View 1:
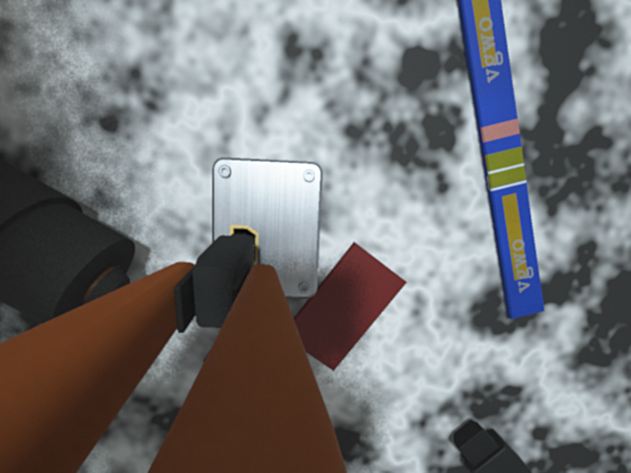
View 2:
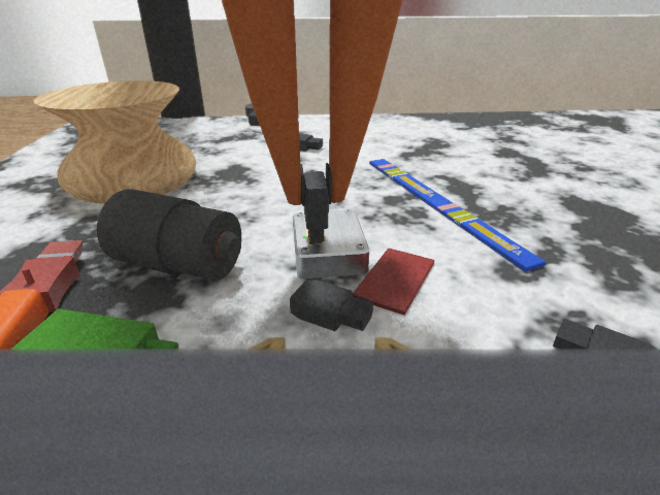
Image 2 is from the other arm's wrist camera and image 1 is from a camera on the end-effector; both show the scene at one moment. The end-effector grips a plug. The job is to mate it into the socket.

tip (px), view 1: (243, 252)
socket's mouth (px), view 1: (244, 247)
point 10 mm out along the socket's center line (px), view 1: (238, 252)
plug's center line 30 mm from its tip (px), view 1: (223, 284)
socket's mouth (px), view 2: (315, 236)
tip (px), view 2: (316, 236)
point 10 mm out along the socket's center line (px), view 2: (315, 222)
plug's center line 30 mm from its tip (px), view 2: (315, 194)
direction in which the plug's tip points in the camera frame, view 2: [-0.01, 0.77, 0.63]
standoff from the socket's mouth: 1.2 mm
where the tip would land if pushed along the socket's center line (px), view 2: (316, 238)
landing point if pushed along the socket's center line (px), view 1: (244, 251)
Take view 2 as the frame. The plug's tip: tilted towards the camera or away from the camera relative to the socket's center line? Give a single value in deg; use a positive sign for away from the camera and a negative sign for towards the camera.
8
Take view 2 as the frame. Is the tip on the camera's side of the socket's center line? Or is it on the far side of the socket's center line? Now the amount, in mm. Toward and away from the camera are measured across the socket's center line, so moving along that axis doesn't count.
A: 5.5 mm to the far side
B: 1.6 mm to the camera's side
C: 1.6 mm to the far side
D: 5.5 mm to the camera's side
B
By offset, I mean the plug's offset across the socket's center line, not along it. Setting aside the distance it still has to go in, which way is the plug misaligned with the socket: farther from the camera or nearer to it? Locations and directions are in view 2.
Nearer
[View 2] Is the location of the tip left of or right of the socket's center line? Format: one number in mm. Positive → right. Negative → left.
0.2
